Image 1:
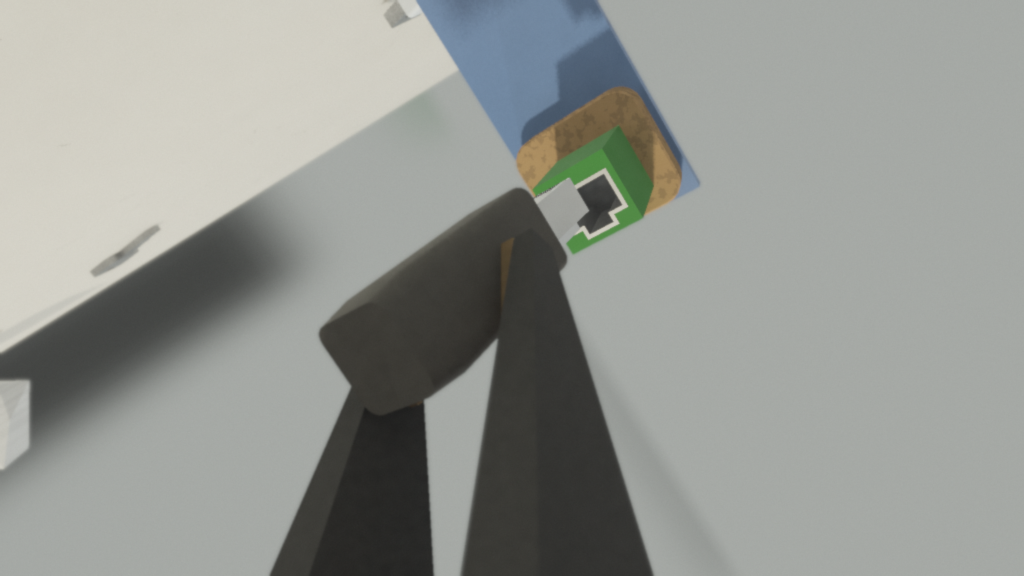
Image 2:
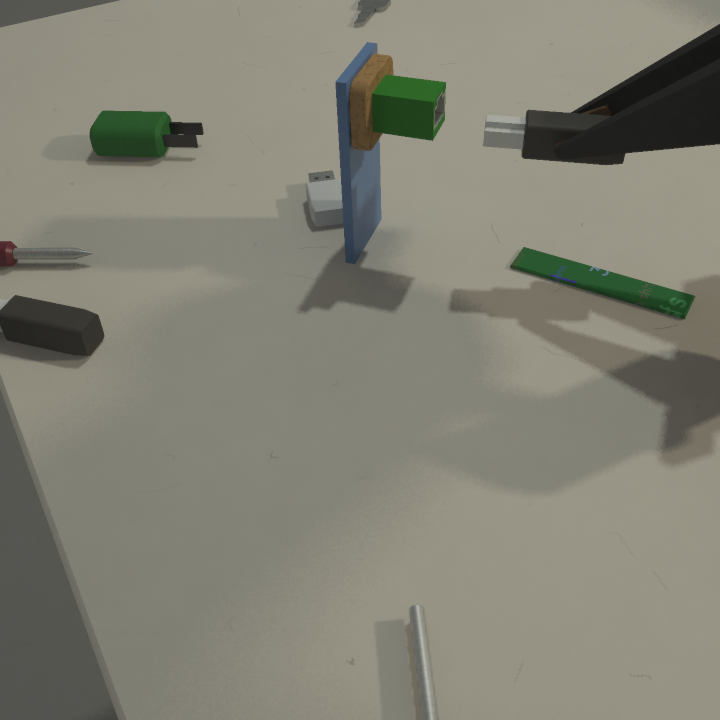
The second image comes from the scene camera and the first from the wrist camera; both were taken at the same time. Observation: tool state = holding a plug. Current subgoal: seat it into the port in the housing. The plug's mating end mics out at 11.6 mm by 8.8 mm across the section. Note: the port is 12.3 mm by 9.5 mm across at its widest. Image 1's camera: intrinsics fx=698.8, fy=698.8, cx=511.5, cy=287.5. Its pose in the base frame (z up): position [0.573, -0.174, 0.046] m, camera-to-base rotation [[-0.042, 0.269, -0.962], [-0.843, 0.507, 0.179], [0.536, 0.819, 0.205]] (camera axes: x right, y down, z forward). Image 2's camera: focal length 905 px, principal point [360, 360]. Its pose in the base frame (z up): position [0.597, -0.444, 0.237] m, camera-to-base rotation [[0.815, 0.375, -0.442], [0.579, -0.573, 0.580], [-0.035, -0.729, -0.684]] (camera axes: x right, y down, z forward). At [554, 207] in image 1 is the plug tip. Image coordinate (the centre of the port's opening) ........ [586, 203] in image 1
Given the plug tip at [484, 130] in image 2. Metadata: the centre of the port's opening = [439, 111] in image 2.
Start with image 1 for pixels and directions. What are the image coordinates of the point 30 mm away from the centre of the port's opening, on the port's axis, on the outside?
[555, 257]
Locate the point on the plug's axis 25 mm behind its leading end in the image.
[486, 265]
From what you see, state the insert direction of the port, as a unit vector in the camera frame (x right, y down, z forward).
[0.27, -0.40, 0.88]
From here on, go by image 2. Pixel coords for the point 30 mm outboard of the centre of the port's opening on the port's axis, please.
[516, 122]
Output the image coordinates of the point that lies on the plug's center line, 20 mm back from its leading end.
[537, 135]
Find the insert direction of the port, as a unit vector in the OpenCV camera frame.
[-0.94, -0.21, 0.27]
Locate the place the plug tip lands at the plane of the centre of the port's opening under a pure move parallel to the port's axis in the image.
[438, 124]
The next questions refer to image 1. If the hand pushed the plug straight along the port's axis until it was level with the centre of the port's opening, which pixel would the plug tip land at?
[573, 180]
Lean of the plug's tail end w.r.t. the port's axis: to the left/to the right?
Left
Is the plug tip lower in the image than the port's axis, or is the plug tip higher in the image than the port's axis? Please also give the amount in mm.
Higher, 4.6 mm
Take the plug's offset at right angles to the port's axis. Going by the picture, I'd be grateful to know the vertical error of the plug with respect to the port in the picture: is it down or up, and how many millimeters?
Up, 4.6 mm
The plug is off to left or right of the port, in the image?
Left
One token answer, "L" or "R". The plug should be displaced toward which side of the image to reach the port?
R
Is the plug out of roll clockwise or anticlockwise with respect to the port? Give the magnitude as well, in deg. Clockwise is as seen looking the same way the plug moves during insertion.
0°
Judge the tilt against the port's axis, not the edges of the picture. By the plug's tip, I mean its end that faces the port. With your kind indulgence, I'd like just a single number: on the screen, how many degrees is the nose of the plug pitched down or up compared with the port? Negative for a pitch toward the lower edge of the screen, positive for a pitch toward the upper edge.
+4°
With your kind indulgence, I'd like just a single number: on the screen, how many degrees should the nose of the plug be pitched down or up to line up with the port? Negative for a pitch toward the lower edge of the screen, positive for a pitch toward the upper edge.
-4°
